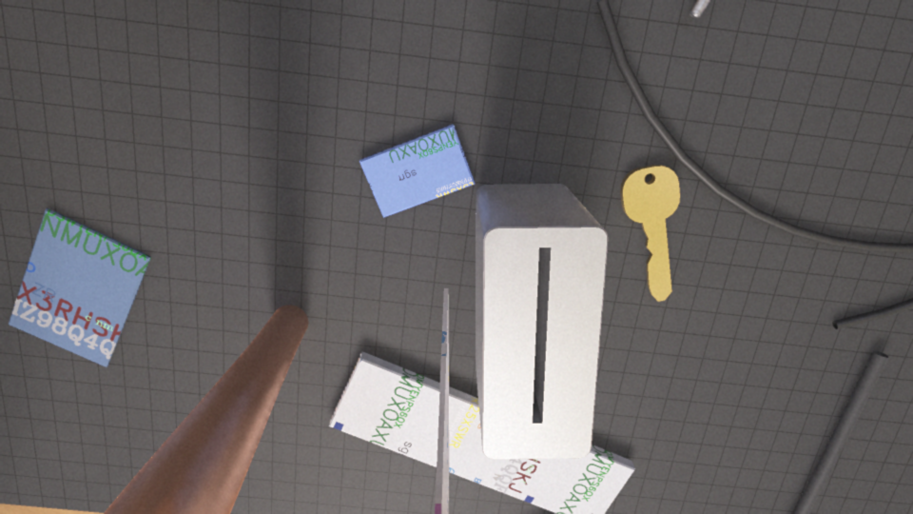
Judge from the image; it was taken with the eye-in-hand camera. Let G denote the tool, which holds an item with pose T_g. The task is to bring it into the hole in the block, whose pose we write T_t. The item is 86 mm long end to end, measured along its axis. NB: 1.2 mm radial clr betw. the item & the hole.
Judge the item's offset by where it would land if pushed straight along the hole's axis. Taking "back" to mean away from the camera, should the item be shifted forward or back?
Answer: back
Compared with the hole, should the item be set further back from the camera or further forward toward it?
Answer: Further back
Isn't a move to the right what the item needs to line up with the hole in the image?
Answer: Yes
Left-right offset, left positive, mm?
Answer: 25.6 mm
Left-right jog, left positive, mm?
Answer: -25.6 mm
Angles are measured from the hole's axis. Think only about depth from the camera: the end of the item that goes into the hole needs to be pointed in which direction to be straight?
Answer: Away from the camera
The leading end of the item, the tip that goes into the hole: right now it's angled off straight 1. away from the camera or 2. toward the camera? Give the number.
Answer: 2
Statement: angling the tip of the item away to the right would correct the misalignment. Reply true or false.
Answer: false
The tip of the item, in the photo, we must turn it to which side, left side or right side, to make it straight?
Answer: left
